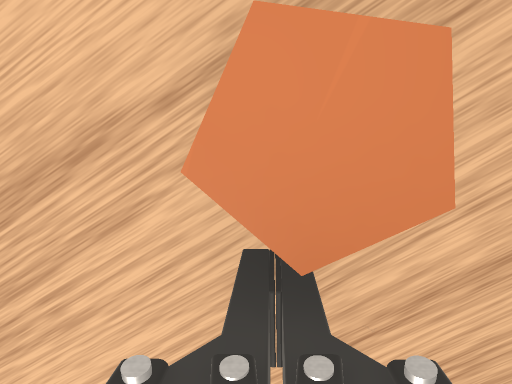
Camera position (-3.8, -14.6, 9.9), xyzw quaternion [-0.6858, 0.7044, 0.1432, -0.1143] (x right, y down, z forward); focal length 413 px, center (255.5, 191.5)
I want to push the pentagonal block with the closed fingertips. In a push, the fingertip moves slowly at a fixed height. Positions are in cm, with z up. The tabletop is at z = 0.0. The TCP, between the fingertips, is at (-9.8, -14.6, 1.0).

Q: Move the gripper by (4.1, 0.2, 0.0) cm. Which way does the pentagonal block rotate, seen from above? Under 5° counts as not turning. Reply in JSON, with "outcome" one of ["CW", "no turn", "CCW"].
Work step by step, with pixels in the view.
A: The push goes from (275, 283) to (263, 124).
In the view, it goes mostly up.
The center of mass is at (314, 121). Projected to the push's height, it's at (310, 113).
The push's line passes left of the center of mass.
Pushing up, left of the center of mass, turns it clockwise.
Answer: {"outcome": "CW"}

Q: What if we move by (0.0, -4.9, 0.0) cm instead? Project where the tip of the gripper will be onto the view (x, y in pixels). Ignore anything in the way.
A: (471, 282)

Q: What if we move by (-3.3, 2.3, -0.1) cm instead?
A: (197, 381)

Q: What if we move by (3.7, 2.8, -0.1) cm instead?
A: (150, 141)
